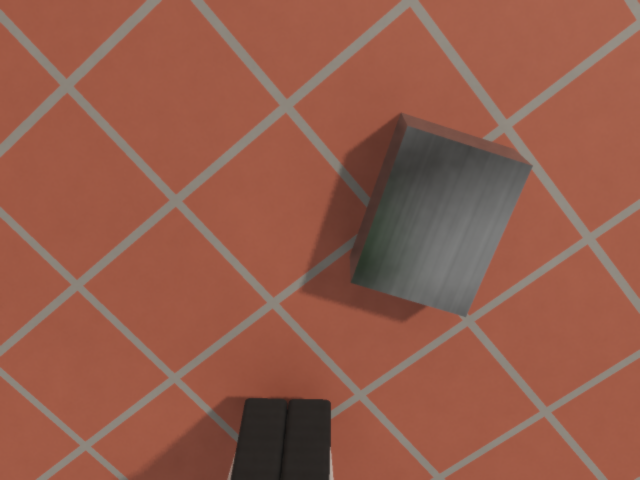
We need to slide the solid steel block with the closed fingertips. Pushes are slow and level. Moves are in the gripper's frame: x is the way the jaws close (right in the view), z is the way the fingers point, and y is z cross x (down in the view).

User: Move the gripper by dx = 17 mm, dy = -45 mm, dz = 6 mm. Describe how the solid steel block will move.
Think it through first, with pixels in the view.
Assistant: The push goes from [288, 423] to [372, 224].
In the view, it goes mostly up.
The center of mass is at [433, 214].
The push's line passes left of the center of mass.
Pushing up, left of the center of mass, turns it clockwise.
Answer: It slides, and turns clockwise by about 25° (seen from above).

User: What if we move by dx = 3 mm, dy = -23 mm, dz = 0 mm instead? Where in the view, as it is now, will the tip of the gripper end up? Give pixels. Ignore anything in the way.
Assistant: [300, 336]

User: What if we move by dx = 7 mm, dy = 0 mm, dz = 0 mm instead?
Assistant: [321, 423]

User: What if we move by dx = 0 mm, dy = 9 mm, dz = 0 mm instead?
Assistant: [287, 454]

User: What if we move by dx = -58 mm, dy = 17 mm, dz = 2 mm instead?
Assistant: [39, 468]
